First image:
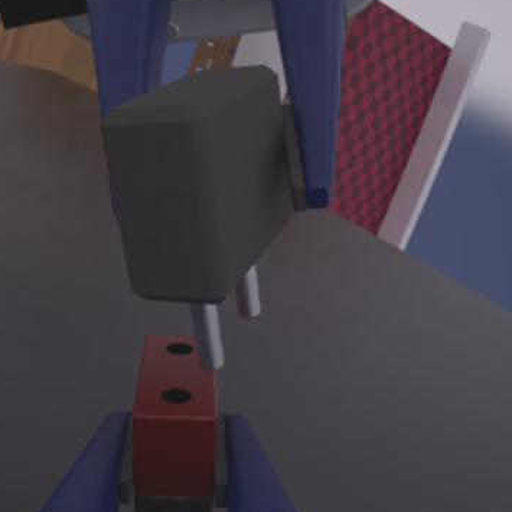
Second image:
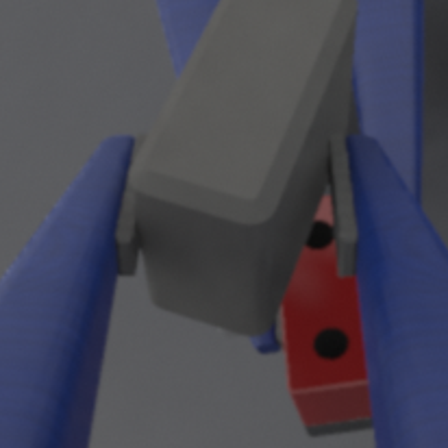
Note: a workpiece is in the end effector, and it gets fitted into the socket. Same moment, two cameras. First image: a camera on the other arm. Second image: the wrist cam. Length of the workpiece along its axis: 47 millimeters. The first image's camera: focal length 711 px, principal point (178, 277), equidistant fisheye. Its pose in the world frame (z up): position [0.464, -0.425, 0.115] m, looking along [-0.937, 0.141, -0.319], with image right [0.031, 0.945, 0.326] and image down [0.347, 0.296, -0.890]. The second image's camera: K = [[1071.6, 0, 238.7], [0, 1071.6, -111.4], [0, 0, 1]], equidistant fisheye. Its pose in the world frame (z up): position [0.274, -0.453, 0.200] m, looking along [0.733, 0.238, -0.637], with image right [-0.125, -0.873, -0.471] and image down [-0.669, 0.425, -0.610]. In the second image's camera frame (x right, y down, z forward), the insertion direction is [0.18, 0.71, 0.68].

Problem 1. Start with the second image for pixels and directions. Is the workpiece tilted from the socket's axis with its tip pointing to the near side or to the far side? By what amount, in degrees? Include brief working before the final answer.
Tip at (253, 273)
30 mm back along its center line: (252, 156)
If it were straight, that would be at (215, 173)
The difference has a component of 6.4 px to the far side
At about 6.54 px/mm, that's 6.4 / 6.54 = 1.0 mm
Its tail end leans asin(1.0 / 30) = 2° that way, so its tip points to the near side
Answer: near side, 2 degrees

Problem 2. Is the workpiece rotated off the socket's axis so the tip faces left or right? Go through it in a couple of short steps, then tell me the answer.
Tip at (253, 273)
30 mm back along its center line: (252, 156)
If it were straight, that would be at (215, 173)
The difference has a component of 40.7 px right
At about 7.87 px/mm, that's 40.7 / 7.87 = 5.2 mm
Its tail end leans asin(5.2 / 30) = 10° that way, so its tip points left
Answer: left

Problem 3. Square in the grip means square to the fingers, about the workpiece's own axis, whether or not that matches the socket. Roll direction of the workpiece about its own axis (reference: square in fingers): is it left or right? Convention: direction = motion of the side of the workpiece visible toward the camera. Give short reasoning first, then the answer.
Across its tip, its midline runs from (240, 269) to (267, 277)
Square in the fingers, that would run from (239, 273) to (267, 273)
So it's rolled about 19° left
Answer: left

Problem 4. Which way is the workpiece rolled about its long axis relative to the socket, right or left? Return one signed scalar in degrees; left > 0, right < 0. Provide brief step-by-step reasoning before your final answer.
Across its tip, its midline runs from (240, 269) to (267, 277)
Matched to the socket, that would run from (239, 274) to (267, 273)
So it's rolled about 23° left
Answer: 23
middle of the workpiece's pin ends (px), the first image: (231, 338)
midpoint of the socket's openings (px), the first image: (178, 370)
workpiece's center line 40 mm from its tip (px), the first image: (201, 123)
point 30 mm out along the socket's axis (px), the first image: (180, 215)
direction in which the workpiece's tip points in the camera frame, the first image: [0.15, 0.90, 0.40]
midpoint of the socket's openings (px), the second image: (324, 288)
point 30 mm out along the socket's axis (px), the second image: (299, 194)
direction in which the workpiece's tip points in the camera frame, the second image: [0.02, 0.77, 0.63]
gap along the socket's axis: 7.3 mm
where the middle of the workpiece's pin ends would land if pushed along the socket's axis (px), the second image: (261, 293)
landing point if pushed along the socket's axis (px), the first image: (230, 373)

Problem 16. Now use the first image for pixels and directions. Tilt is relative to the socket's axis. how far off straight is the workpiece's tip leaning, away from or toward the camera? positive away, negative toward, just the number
+4°

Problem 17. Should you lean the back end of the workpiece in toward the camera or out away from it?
away

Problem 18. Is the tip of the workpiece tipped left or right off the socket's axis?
right

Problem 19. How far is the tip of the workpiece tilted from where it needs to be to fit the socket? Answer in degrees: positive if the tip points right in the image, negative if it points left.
+9°
